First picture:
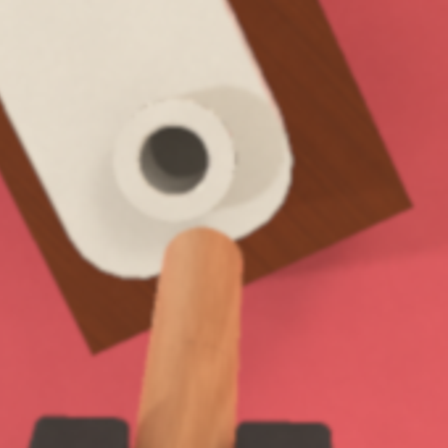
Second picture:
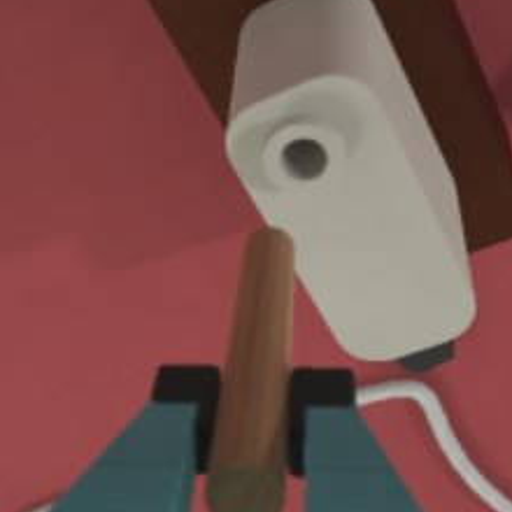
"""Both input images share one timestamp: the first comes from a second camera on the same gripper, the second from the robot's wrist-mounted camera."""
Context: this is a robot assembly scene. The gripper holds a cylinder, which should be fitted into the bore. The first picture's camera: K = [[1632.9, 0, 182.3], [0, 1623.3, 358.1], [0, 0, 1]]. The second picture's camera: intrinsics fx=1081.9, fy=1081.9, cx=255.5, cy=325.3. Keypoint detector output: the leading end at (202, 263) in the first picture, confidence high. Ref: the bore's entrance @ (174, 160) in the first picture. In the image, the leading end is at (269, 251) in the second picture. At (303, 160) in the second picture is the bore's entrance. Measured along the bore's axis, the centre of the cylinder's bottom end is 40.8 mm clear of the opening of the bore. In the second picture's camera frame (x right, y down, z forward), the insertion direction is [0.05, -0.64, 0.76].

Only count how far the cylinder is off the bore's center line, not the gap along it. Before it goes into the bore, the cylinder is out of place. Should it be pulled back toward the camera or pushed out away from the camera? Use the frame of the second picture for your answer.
Pushed out
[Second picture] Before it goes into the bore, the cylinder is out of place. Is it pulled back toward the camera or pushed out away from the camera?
Pulled back
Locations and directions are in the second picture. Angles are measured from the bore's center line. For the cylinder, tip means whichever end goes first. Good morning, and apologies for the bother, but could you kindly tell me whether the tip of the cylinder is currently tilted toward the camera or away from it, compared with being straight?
Away
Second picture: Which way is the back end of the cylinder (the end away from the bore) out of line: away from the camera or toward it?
Toward it
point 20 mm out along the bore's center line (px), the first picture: (165, 175)
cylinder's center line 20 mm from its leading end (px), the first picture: (194, 341)
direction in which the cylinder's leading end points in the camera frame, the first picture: [0.05, -0.44, 0.90]
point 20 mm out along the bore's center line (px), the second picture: (302, 217)
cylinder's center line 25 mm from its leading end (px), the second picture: (262, 316)
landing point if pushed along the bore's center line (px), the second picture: (277, 126)
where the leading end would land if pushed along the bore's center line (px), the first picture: (212, 217)
